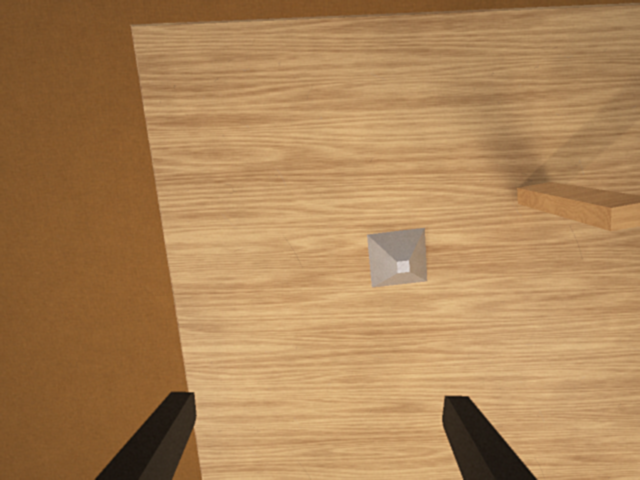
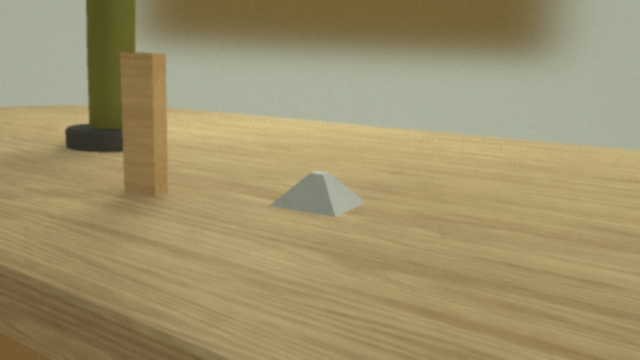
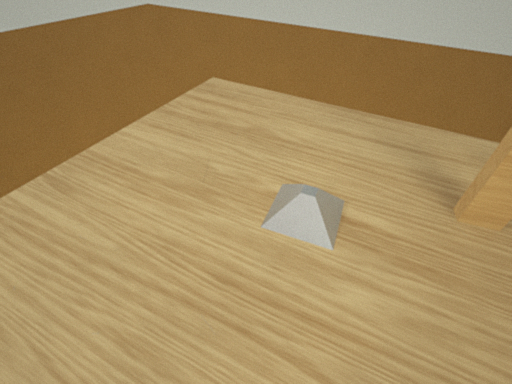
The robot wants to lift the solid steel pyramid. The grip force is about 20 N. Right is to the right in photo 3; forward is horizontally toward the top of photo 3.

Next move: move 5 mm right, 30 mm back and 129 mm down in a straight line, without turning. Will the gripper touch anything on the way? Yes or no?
No
